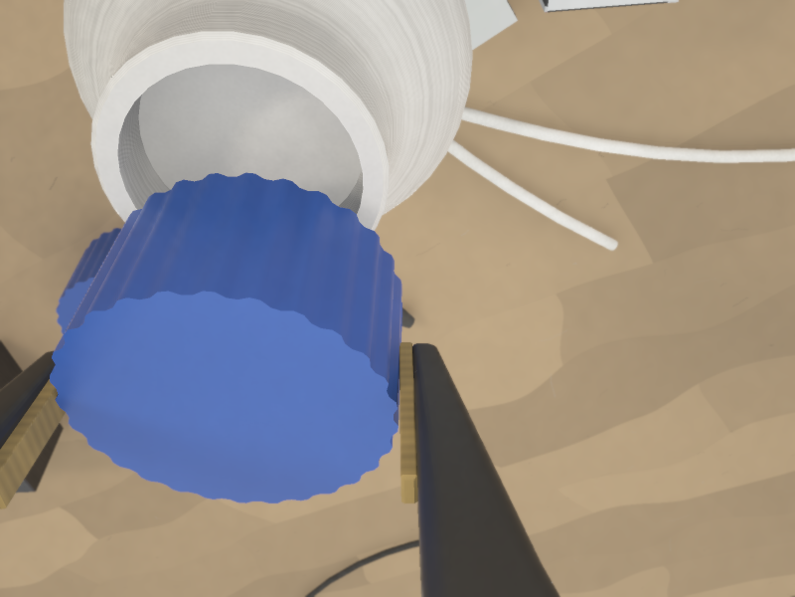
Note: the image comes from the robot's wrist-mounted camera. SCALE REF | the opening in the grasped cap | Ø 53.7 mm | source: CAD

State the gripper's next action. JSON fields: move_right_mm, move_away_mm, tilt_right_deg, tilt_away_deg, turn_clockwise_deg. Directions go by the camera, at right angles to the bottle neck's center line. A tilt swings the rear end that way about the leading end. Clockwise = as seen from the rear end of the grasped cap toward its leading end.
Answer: {"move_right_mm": -8.1, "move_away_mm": -24.0, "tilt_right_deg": 2, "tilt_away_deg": -1, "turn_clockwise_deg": 0}
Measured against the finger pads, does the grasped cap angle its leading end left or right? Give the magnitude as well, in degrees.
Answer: right, 2.2°
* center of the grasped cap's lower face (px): (260, 294)
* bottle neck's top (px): (242, 180)
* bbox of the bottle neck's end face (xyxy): [95, 40, 383, 284]
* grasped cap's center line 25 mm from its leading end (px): (234, 393)
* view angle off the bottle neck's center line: 35.3°
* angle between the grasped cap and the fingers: 11.2°
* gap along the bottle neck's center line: 2.5 mm
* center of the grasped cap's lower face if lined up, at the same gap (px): (240, 188)
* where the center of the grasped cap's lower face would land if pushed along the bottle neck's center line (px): (262, 286)
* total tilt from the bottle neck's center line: 2.2°
